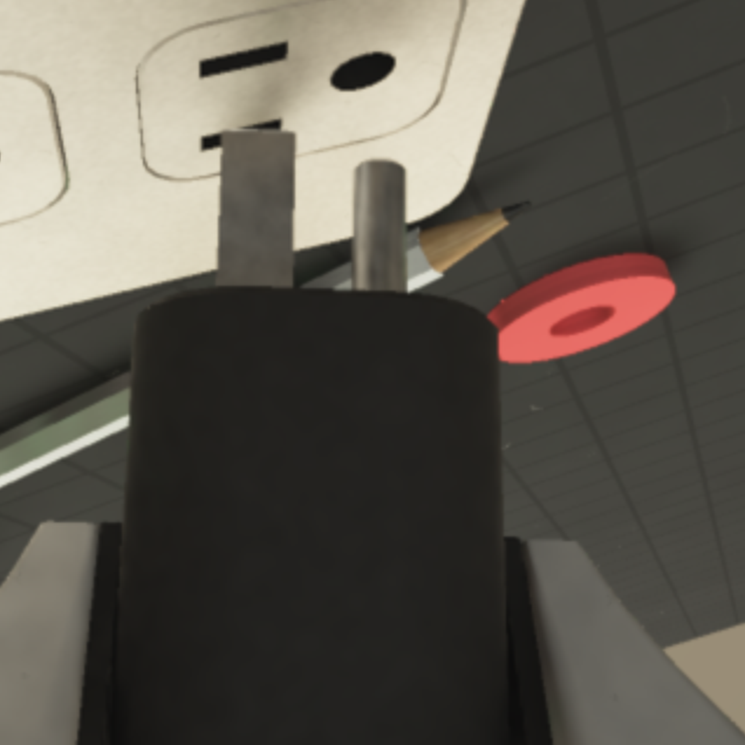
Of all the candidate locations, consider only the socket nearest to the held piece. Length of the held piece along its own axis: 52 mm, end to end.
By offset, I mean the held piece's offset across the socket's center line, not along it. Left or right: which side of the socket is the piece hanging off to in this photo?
left

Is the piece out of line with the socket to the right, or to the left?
left

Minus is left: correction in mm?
0.9 mm

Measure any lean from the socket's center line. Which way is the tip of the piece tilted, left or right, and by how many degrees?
Right, 17 degrees

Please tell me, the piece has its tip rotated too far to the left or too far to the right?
Too far to the right.

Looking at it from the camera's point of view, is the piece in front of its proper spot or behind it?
behind
